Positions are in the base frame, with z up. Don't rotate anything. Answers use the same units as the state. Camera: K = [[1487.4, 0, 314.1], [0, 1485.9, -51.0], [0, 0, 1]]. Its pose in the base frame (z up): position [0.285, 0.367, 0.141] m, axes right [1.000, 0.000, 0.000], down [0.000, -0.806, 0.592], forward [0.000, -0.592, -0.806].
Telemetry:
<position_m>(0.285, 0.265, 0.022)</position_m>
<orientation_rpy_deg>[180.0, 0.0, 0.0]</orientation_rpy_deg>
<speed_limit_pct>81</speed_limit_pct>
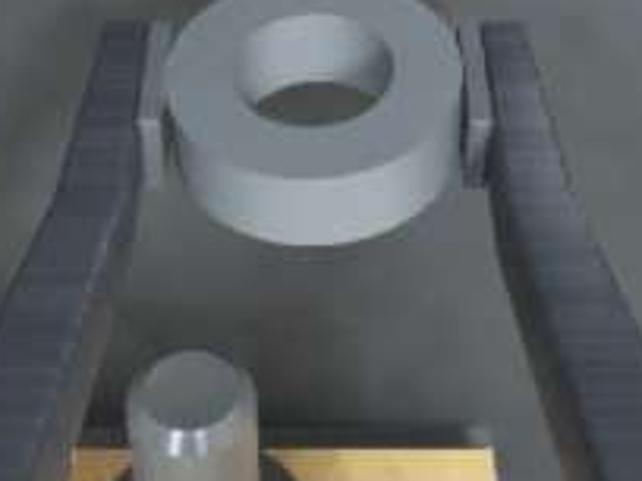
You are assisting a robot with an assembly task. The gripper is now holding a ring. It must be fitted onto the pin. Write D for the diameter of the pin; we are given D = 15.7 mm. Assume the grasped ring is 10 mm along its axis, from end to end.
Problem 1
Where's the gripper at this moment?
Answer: (0.285, 0.265, 0.022)
